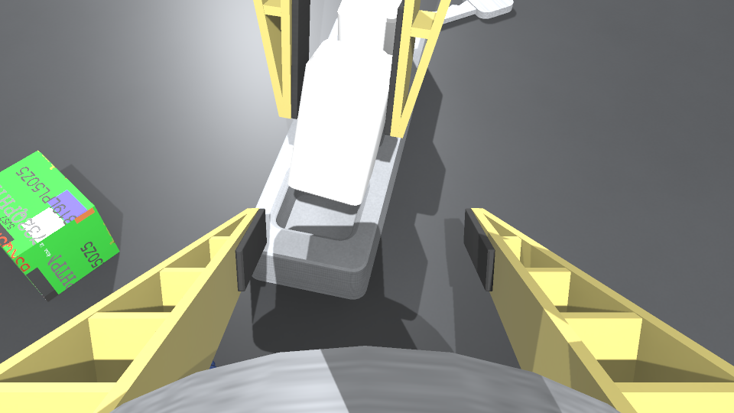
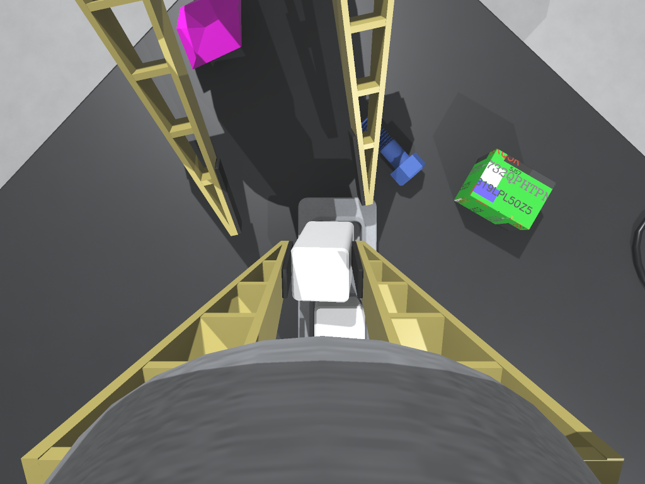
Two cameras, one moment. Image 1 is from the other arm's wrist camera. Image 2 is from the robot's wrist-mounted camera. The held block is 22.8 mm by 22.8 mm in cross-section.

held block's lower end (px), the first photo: [331, 179]
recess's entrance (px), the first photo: [320, 199]
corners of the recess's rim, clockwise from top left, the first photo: [295, 165], [366, 178], [348, 237], [272, 222]
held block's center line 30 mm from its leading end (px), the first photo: [349, 91]
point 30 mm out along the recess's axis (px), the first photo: [316, 134]
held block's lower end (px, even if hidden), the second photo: [330, 244]
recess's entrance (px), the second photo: [337, 245]
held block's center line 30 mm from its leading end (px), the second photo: [322, 267]
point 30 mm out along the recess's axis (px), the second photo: [340, 245]
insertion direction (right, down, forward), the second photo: [0.00, 0.00, 1.00]
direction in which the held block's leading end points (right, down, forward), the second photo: [0.12, -0.31, 0.94]
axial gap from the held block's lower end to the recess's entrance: 12.0 mm
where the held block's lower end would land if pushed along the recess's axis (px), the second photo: [329, 243]
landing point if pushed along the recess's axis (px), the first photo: [332, 203]

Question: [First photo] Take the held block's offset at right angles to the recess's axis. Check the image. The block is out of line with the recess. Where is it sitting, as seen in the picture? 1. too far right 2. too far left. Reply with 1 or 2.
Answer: 1

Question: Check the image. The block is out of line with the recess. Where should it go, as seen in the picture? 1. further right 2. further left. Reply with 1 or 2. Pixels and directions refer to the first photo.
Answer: 2

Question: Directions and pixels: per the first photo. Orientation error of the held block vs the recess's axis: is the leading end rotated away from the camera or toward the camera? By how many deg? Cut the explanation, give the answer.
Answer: toward, 15.3 deg

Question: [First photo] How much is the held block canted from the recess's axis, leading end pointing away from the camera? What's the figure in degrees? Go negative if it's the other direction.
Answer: -15.3

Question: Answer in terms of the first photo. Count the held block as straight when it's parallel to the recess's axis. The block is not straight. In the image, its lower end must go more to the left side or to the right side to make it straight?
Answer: right

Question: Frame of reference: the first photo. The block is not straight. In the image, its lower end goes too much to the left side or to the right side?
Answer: left

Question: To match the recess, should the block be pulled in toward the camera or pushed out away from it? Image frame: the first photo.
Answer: Pushed out

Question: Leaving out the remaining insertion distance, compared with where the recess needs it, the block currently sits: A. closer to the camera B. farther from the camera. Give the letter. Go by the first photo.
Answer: A
